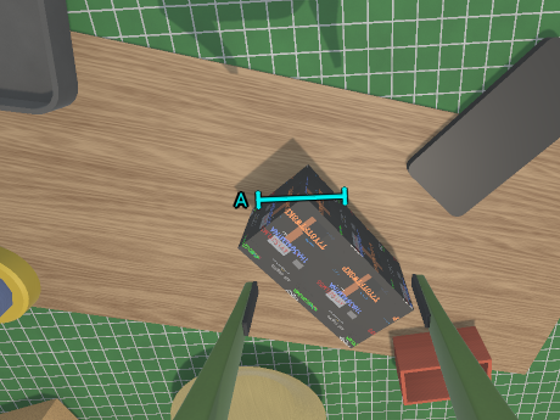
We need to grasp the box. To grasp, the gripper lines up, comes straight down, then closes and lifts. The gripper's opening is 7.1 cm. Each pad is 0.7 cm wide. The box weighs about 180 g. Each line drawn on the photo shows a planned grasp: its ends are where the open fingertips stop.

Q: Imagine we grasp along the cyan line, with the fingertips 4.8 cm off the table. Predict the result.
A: It slips out as the fingers close.
